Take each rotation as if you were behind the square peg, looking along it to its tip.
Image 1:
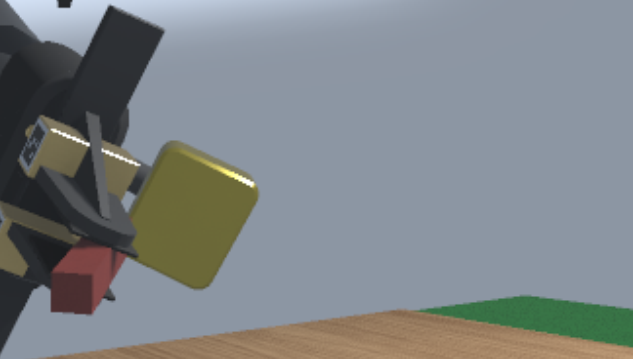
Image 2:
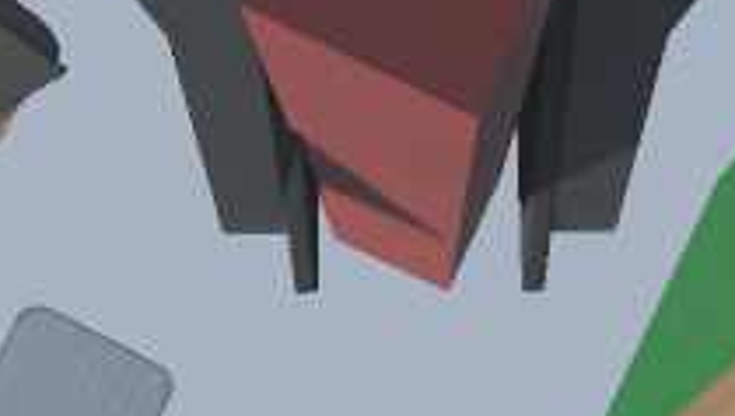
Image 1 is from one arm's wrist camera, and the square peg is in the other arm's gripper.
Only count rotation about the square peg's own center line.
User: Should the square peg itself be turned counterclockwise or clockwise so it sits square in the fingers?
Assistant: counterclockwise

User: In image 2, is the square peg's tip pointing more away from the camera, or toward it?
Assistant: away

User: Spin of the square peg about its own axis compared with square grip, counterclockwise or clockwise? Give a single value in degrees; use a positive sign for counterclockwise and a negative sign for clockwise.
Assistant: -25.4
